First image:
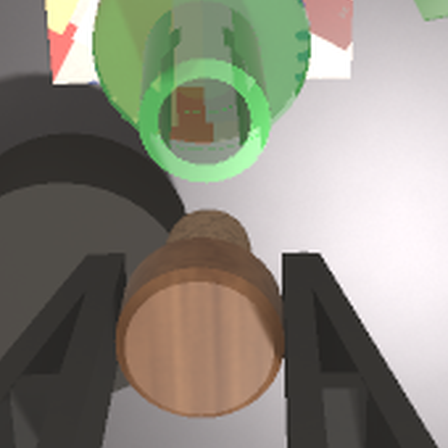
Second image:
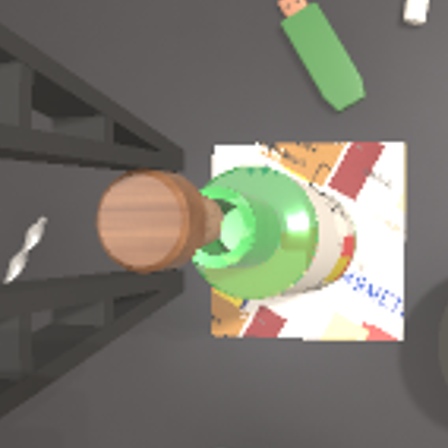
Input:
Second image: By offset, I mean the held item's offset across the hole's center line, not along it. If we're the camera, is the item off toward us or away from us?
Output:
toward us
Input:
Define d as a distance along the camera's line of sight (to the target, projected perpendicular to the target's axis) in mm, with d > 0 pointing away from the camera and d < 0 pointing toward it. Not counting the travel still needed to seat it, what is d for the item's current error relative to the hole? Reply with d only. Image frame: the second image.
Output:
-4.5
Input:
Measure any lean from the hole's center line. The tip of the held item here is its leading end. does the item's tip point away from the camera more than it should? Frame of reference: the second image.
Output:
no
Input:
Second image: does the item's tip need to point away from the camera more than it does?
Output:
yes
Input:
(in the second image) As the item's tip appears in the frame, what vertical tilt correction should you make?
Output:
Tip tilted down
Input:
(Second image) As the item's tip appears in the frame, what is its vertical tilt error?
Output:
Tip tilted up
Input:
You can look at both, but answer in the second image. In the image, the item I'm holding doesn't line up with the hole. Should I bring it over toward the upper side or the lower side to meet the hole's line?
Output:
lower
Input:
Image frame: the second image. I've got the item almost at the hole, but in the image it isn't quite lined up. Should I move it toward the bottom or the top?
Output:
bottom
